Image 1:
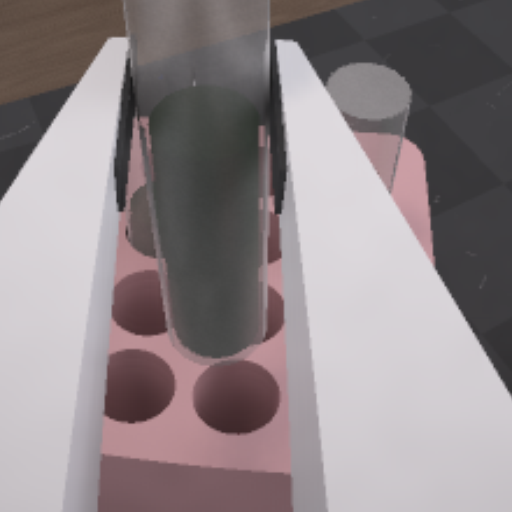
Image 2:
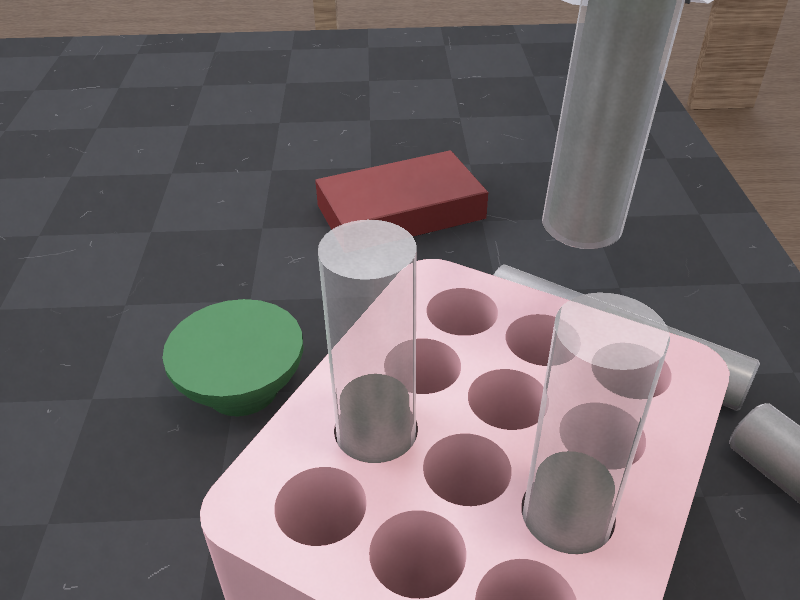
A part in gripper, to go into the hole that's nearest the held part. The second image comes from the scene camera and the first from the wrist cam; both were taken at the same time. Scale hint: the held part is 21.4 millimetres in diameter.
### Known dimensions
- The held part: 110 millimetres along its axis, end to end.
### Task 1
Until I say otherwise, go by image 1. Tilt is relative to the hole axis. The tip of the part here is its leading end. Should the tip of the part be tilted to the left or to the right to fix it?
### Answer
The tip should be tilted to the left.
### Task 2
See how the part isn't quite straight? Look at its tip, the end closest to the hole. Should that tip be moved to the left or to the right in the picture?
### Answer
Left
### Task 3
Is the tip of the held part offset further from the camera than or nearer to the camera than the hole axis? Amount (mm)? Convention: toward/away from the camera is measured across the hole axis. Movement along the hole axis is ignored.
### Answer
Nearer, 4 mm
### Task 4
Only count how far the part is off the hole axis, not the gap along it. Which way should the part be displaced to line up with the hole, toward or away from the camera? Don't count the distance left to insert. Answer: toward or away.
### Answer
away
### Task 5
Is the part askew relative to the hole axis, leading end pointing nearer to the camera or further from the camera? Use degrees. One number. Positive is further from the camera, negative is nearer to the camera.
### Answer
-1
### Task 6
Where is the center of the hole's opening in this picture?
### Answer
(236,396)
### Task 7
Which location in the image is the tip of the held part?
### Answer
(216,326)
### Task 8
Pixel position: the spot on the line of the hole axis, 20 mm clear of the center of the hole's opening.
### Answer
(237,358)
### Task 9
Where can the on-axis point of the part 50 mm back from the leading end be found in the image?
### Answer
(206,169)
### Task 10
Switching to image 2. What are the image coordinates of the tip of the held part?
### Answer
(581,226)
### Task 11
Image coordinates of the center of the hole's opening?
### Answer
(542,339)
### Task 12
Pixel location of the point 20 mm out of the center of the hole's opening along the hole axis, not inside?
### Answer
(550,288)
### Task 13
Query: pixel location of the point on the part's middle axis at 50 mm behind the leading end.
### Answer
(621,47)
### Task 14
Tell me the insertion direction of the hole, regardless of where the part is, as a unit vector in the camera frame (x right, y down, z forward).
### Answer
[0.01, 0.76, 0.66]
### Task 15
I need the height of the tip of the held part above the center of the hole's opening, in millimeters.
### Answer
40 mm
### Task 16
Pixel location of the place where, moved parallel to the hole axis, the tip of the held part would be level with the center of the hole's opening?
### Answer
(562,335)
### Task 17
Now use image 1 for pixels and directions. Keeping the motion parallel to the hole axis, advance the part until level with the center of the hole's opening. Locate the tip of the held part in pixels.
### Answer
(216,408)
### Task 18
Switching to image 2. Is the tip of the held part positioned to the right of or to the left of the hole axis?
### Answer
Right
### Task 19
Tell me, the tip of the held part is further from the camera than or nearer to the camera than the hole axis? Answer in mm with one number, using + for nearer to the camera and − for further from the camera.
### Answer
-3
